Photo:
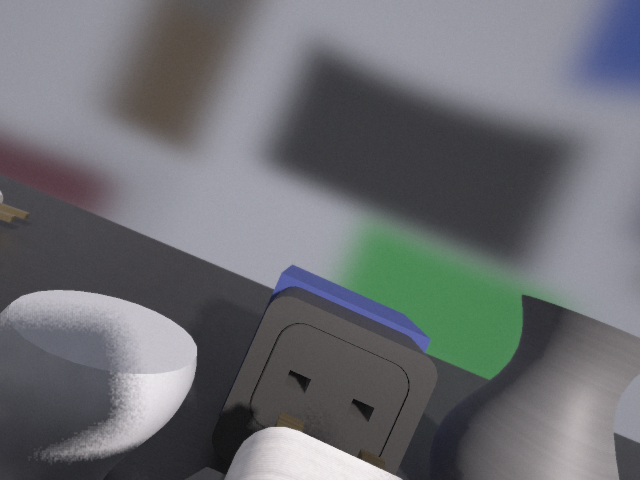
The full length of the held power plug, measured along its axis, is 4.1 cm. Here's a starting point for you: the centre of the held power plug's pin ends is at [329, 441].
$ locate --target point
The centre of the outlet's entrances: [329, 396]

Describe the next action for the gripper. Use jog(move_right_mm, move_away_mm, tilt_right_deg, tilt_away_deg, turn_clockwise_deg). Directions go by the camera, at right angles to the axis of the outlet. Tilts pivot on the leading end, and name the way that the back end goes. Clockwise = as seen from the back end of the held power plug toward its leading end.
jog(0.3, -1.2, 1, -1, 0)
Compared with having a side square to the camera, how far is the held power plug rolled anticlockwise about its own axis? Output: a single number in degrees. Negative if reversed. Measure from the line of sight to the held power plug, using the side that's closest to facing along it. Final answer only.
-23
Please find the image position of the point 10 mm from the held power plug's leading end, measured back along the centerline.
[328, 465]
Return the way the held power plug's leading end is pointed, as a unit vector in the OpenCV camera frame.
[0.05, -0.02, 1.00]
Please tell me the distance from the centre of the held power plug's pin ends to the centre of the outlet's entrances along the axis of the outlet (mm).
24.2 mm
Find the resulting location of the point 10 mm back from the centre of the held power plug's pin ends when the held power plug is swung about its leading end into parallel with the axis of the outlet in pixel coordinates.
[329, 464]
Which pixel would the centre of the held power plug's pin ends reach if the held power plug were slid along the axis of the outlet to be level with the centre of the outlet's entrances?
[328, 399]
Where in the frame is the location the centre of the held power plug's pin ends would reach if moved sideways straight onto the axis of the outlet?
[330, 436]
